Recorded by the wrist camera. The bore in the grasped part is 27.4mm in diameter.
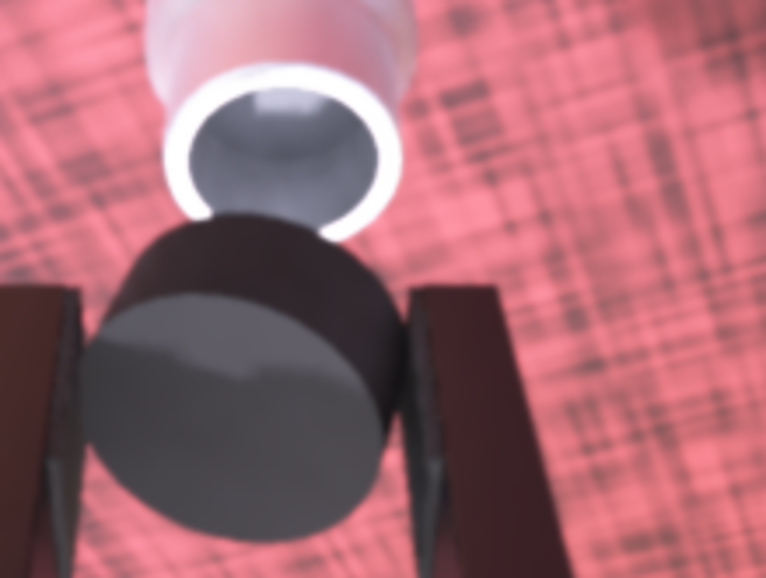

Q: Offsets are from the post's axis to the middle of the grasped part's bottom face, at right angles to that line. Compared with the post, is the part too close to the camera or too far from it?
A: Too far
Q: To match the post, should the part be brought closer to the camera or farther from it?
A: Closer
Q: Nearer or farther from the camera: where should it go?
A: nearer
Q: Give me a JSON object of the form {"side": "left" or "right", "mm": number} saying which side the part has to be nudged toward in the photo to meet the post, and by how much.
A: {"side": "right", "mm": 2.2}
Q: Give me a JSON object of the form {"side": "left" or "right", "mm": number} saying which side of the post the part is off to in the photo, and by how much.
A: {"side": "left", "mm": 2.2}
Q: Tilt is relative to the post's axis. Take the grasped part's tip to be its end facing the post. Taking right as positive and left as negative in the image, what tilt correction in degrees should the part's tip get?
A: -14.4°
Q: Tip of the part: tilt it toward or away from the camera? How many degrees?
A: Toward, 7.6°
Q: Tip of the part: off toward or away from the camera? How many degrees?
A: Away, 7.6°
